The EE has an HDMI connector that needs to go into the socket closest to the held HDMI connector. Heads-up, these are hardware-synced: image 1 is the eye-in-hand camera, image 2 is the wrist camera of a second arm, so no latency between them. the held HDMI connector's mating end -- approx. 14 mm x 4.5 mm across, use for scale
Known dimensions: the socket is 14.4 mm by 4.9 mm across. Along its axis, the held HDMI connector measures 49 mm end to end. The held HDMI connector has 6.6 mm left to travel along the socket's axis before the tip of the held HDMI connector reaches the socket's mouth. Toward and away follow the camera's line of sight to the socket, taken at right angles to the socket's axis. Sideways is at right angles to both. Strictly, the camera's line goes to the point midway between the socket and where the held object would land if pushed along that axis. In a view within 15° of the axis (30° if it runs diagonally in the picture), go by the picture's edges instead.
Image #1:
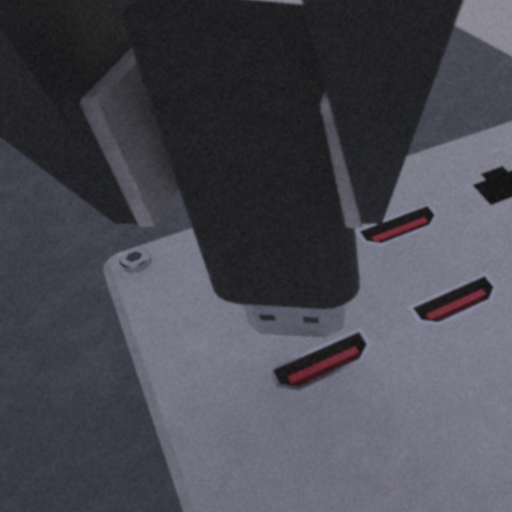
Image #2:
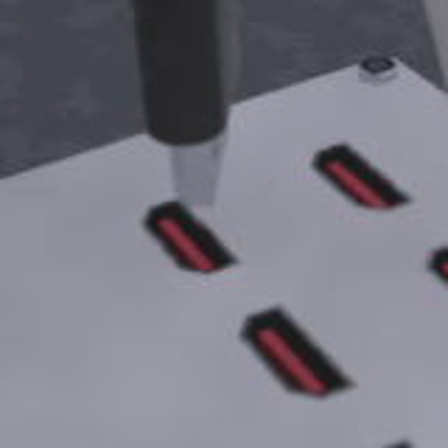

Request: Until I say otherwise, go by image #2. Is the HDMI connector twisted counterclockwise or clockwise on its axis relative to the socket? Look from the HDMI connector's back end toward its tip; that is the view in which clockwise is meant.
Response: Clockwise

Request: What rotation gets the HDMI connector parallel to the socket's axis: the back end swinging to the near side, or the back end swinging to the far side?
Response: Far side

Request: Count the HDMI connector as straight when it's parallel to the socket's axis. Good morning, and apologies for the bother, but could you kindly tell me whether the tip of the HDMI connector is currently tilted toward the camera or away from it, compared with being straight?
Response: Away

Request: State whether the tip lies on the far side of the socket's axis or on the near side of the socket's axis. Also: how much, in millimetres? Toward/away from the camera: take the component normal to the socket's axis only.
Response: Far side, 3.0 mm
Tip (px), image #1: x=296, y=324
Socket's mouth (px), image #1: x=323, y=361
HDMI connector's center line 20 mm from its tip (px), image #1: x=276, y=229
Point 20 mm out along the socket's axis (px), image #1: x=301, y=277
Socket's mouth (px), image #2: x=184, y=237
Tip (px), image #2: x=201, y=169
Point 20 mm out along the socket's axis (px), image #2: x=165, y=75
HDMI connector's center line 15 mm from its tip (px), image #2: x=189, y=47
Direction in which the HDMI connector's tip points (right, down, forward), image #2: [0.11, 0.79, 0.60]
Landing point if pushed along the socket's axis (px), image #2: x=206, y=220
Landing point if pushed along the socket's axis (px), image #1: x=304, y=350
